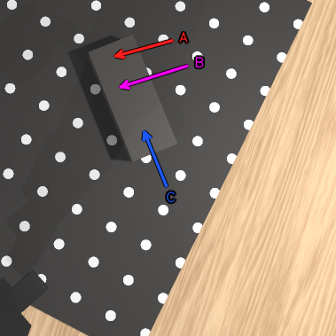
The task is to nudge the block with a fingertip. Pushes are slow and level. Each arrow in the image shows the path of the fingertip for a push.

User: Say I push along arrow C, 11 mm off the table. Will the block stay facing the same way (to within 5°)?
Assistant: Yes

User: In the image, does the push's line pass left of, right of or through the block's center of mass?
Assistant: Through it

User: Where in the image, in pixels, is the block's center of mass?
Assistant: (131, 99)

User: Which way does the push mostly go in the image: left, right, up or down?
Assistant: up
